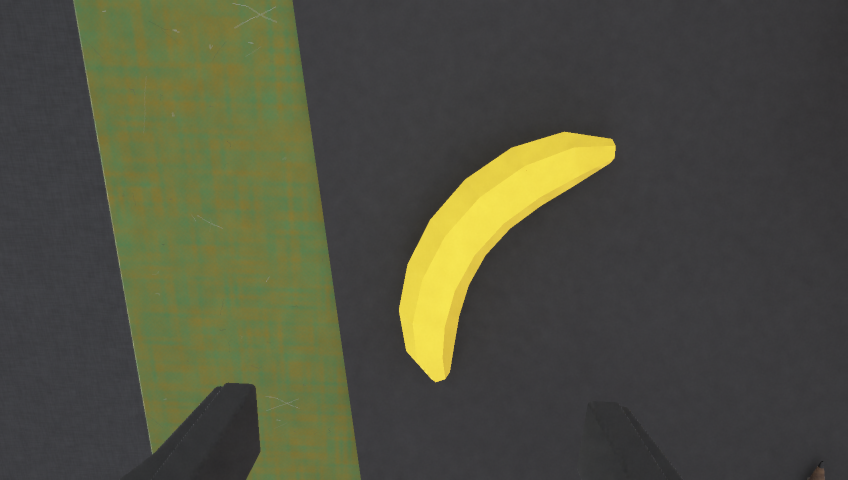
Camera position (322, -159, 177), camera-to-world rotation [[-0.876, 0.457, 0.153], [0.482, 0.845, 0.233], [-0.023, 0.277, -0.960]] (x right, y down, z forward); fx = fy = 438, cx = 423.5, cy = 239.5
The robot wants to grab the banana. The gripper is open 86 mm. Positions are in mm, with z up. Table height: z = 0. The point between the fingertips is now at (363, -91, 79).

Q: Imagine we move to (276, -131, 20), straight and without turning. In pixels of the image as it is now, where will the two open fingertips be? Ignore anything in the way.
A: (465, 117) and (716, 128)

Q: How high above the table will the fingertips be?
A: 20 mm

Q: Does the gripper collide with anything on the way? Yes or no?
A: No

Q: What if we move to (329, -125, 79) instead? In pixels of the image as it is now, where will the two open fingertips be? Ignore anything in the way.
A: (295, 252) and (659, 269)

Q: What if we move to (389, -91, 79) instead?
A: (182, 455) and (494, 472)
